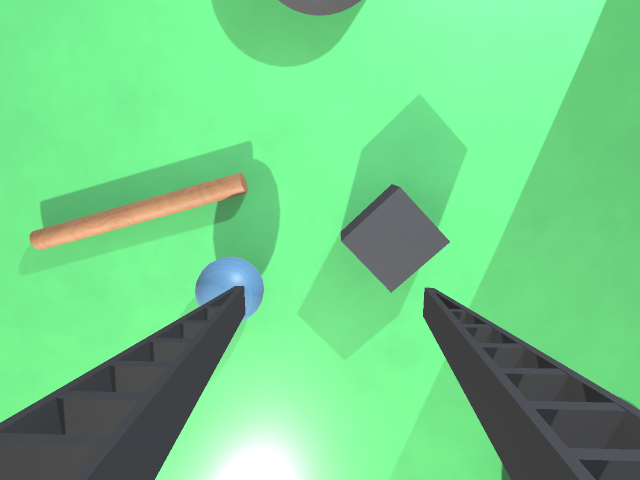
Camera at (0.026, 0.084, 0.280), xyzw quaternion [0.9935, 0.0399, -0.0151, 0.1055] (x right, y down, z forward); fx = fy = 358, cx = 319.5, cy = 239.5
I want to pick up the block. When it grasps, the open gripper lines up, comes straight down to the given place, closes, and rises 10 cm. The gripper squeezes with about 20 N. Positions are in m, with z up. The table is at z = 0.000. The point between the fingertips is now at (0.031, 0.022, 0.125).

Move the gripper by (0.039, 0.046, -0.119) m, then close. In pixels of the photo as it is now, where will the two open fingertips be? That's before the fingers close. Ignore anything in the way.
(335, 188) and (445, 188)

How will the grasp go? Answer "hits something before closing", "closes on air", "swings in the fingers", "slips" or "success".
slips

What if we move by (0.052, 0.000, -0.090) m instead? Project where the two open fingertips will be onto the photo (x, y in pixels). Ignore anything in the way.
(348, 258) and (466, 259)

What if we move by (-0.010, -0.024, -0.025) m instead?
(236, 322) and (387, 325)

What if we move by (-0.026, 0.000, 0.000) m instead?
(189, 295) and (366, 297)

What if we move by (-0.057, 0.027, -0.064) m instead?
(181, 213) and (312, 213)

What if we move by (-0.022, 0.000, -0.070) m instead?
(237, 257) and (363, 258)

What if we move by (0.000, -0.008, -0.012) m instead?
(250, 306) and (415, 308)

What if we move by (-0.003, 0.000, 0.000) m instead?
(238, 299) and (417, 301)

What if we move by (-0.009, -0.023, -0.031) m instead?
(241, 316) and (387, 318)
